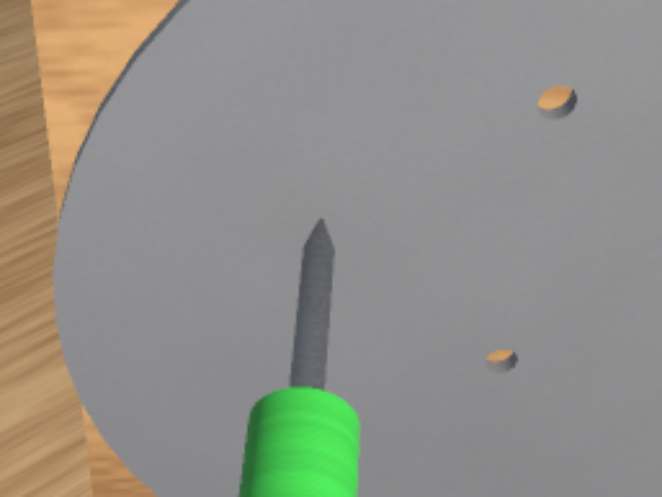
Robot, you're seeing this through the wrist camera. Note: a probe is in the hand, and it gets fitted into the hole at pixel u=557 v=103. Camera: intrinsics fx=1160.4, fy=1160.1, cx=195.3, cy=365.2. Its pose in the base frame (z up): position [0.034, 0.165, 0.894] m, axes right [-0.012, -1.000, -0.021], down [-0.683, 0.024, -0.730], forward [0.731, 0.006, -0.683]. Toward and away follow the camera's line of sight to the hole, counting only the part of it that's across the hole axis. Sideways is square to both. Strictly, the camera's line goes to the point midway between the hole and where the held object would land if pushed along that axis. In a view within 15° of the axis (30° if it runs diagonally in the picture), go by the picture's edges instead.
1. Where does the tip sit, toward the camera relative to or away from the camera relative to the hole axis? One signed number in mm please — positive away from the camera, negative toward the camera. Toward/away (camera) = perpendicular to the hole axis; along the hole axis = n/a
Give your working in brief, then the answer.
Tip at (321, 219), hole at (557, 103)
Gap along the axis ≈ 0.2 mm
Pushed straight in, it lands at (321, 219)
Its miss has a component of 38.4 px away from the camera
Scale that way ≈ 7.42 px/mm
Offset = 38.4 / 7.42 = 5.2 mm
=> 5.2
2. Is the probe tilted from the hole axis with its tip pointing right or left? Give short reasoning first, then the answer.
Tip at (321, 219)
30 mm back along its center line: (304, 415)
If it were straight, that would be at (349, 404)
The difference has a component of 47.0 px left
At about 10.27 px/mm, that's 47.0 / 10.27 = 4.6 mm
Its rear end leans asin(4.6 / 30) = 9° that way, so its tip points right
=> Right
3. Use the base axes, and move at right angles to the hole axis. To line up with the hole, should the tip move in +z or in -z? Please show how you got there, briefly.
Move right ≈ 27.9 mm, along [0.00, -0.94, 0.34]
Move away from the camera ≈ -5.2 mm, along [0.00, -0.34, -0.94]
z: 27.9 × 0.34 + -5.2 × -0.94 = 14.4 mm
=> +z
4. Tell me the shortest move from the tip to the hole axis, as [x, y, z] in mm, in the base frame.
[0.0, -24.4, 14.4]
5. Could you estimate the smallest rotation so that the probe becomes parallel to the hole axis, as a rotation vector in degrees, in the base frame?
[0, 3, 8]
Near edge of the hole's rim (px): (554, 86)
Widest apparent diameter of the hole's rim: 41 px
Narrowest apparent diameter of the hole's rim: 32 px
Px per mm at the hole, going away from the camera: 7.9
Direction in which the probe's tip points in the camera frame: [0.13, -0.72, 0.68]
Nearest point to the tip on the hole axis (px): (557, 103)
